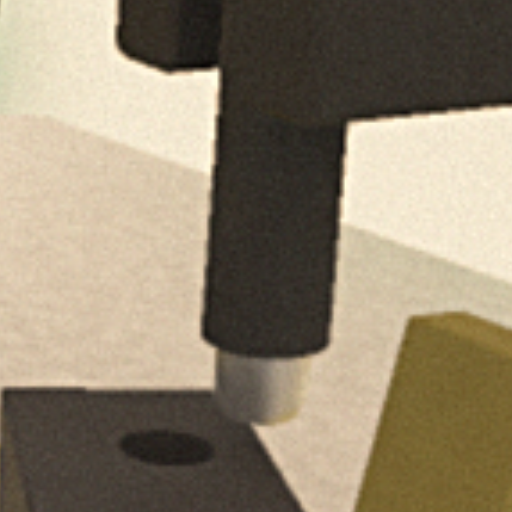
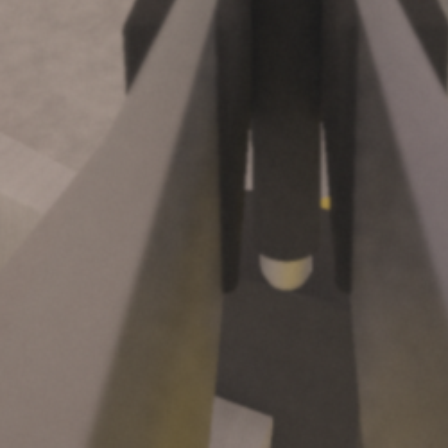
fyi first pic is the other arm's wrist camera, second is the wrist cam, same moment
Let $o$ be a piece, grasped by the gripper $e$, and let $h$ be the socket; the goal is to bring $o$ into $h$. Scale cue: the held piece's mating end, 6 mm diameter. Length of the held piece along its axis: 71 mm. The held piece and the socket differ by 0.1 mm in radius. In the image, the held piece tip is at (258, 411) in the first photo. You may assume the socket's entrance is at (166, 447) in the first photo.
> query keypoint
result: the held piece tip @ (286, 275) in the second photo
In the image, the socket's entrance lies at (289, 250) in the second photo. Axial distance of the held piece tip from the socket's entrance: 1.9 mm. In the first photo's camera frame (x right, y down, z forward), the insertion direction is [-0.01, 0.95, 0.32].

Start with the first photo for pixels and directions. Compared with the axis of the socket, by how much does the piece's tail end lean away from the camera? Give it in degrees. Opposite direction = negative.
-3

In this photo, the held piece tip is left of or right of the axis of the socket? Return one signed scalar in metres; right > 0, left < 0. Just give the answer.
0.0056

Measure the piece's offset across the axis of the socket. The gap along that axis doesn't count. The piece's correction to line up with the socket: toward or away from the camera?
Toward

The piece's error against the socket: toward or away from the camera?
Away

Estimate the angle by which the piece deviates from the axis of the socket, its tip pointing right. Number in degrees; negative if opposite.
1
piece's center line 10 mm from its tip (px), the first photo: (270, 264)
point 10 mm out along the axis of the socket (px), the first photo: (178, 299)
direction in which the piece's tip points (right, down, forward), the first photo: [0.02, 0.93, 0.36]
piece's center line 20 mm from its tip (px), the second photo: (286, 124)
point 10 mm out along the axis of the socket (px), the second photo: (291, 183)
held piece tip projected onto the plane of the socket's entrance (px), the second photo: (286, 288)
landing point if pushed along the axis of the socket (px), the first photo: (256, 439)

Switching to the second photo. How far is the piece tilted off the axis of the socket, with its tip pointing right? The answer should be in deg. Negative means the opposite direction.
2

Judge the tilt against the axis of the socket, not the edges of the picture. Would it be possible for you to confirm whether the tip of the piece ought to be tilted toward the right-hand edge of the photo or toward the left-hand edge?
It ought to be tilted toward the left-hand edge.

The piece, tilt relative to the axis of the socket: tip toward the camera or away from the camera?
toward

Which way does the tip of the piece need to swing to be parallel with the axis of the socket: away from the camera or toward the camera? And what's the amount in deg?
2° away
